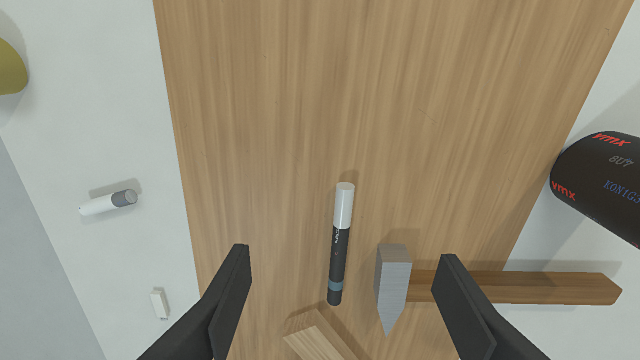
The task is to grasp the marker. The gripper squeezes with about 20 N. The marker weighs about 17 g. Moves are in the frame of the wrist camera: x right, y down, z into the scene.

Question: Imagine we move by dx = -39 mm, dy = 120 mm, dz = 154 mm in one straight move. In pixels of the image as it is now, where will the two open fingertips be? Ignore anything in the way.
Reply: [251, 335] and [328, 339]

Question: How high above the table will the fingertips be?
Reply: 45 mm

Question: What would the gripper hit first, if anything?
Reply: Nothing
